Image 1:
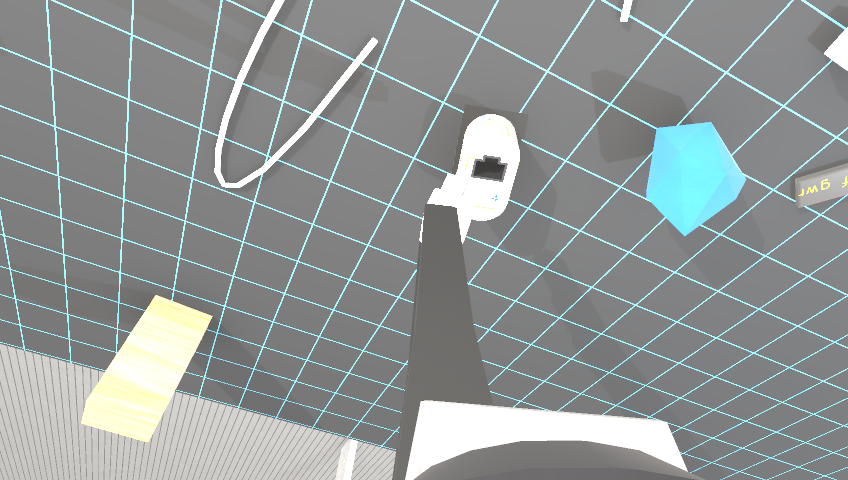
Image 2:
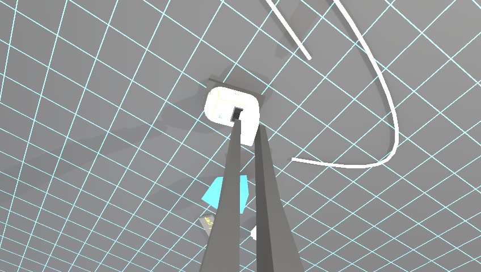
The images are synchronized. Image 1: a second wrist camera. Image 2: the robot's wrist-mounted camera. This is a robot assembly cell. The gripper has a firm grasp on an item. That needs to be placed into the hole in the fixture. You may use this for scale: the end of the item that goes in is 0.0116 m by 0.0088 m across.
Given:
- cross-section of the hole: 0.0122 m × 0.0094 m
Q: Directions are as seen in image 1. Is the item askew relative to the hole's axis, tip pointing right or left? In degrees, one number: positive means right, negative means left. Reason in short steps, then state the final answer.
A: Tip at (461, 183)
10 mm back along its center line: (455, 197)
If it were straight, that would be at (461, 197)
The difference has a component of 5.6 px left
At about 2.72 px/mm, that's 5.6 / 2.72 = 2.1 mm
Its rear end leans asin(2.1 / 10) = 12° that way, so its tip points right
So: +12
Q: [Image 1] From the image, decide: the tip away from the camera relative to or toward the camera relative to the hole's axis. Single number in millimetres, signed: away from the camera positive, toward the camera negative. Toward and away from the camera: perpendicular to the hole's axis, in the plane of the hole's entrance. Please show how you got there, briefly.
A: Image 1: tip at (461, 183), hole at (489, 170)
Image 2: tip at (246, 116), hole at (237, 115)
Let g be the gap along the axis, d the offset away from image 1's camera, and s the offset to the right in image 1
s ≈ -11.3 mm
In image 1 it looks 4.0 mm out along the axis: 0.48 g + 0.87 d + 0.05 s = 4.0
In image 2 it looks 5.9 mm across the axis (right is positive): -1.0 d + 0.01 s = 5.9
Solving: g = 20.4 mm, d = -6.0 mm
So: -6.0
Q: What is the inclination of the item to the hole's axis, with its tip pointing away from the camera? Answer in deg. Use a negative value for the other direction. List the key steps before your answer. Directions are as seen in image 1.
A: Tip at (461, 183)
10 mm back along its center line: (455, 197)
If it were straight, that would be at (461, 197)
The difference has a component of 0.0 px toward the camera
At about 2.32 px/mm, that's 0.0 / 2.32 = 0.0 mm
Its rear end leans asin(0.0 / 10) = 0° that way
So: 0
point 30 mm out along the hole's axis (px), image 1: (492, 209)
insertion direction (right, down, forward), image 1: [0.05, -0.59, 0.80]
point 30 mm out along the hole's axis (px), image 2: (236, 137)
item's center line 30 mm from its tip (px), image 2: (246, 131)
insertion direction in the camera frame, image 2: [0.00, -0.55, 0.83]
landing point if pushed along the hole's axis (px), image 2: (246, 102)
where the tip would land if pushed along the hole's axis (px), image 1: (461, 159)
